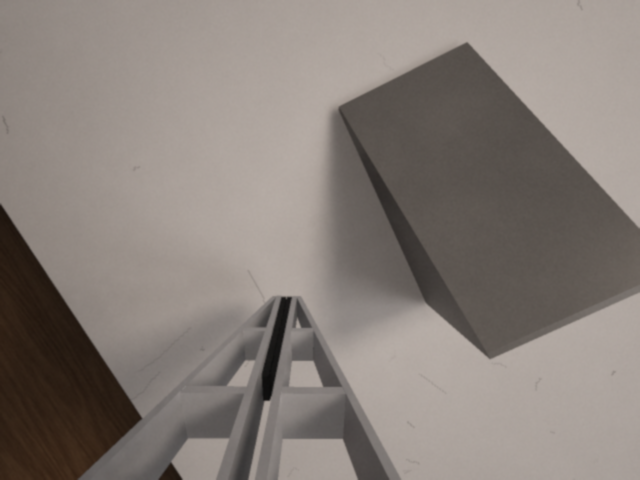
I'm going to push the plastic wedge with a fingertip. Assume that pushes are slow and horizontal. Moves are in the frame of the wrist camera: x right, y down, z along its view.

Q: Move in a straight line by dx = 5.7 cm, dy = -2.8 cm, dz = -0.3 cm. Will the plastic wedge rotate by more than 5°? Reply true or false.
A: false

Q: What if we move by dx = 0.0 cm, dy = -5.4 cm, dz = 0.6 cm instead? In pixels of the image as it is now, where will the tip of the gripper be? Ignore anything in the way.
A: (289, 157)

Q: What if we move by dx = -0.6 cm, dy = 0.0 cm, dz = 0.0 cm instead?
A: (271, 305)

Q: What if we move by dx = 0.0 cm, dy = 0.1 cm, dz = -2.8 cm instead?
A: (275, 335)

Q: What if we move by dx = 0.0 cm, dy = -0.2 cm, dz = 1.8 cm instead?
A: (292, 289)

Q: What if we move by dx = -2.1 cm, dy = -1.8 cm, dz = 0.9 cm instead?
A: (236, 252)
